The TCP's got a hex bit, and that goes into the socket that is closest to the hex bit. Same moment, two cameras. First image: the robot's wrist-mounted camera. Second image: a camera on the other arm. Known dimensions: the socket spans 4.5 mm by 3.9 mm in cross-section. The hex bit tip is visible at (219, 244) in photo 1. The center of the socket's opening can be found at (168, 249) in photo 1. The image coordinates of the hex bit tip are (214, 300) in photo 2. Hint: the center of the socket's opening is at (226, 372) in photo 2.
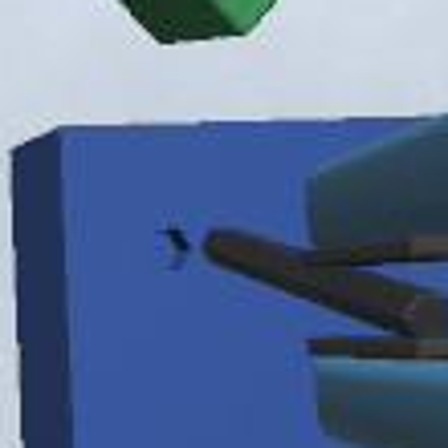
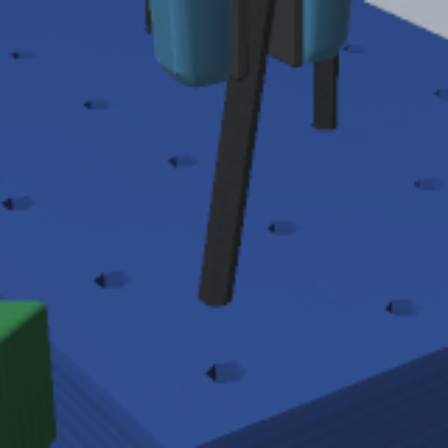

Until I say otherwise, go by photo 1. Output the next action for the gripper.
Tilt the hex bit's back end 9° toward the top of the picture, pivoting on its tip. Shift the hex bit 2.1 mm to the near side. Then slide it straight in.
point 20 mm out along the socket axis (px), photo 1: (243, 239)
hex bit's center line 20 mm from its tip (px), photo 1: (304, 274)
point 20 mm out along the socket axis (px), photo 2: (223, 207)
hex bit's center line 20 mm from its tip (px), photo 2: (239, 124)
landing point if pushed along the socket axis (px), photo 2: (216, 364)
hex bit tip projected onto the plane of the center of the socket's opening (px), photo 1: (190, 248)
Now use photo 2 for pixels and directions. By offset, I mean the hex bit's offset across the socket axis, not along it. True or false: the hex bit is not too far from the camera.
False
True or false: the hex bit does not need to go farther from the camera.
True
